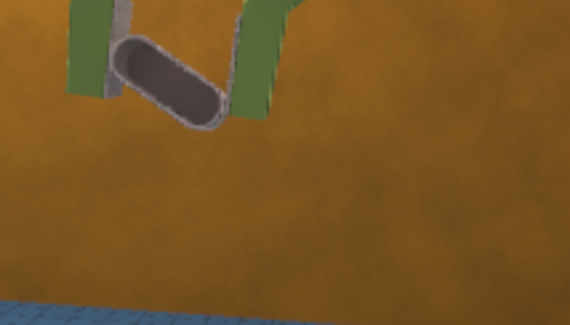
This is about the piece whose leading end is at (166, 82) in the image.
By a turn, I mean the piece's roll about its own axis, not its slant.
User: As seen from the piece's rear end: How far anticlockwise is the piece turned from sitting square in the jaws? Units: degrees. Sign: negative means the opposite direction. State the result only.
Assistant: 27
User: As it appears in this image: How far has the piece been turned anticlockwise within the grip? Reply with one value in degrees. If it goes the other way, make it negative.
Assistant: -27
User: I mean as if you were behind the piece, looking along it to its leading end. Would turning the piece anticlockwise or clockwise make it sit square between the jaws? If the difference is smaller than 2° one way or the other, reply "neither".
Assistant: Clockwise
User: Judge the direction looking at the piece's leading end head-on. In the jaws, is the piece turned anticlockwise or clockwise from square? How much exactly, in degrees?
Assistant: 27° clockwise
